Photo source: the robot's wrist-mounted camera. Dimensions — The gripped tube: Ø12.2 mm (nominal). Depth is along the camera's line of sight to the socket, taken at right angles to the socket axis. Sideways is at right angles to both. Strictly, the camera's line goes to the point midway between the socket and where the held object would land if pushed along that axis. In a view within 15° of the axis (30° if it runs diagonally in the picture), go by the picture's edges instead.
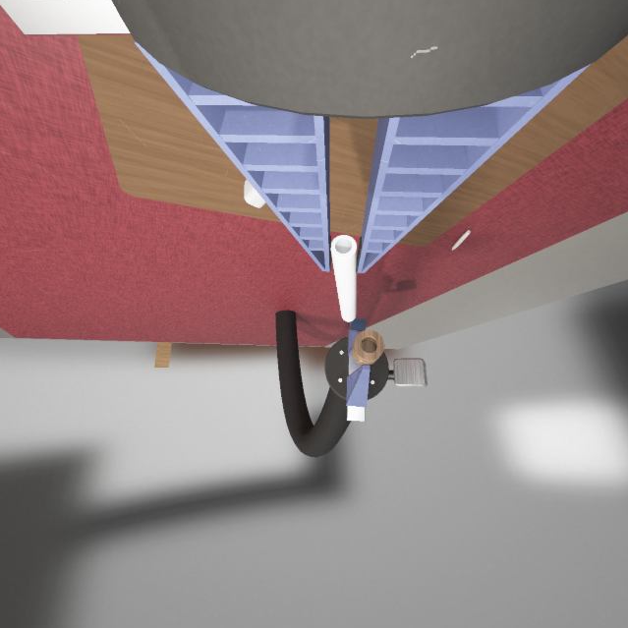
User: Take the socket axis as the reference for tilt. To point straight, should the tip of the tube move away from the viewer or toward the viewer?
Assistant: toward

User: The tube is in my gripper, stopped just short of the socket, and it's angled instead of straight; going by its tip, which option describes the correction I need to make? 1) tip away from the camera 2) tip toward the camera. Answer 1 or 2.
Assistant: 2

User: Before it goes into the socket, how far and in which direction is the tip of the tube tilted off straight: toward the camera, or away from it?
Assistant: 3° away from the camera

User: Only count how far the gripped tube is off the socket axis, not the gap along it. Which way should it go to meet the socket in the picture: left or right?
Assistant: Right

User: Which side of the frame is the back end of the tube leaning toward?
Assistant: Left

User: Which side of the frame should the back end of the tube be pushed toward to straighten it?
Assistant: Right

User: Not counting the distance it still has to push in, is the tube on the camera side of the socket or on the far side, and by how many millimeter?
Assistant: On the far side, 18.1 mm.

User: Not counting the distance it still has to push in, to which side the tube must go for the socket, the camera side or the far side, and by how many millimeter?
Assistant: To the camera side, 18.1 mm.

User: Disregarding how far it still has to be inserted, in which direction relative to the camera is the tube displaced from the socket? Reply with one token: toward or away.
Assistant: away
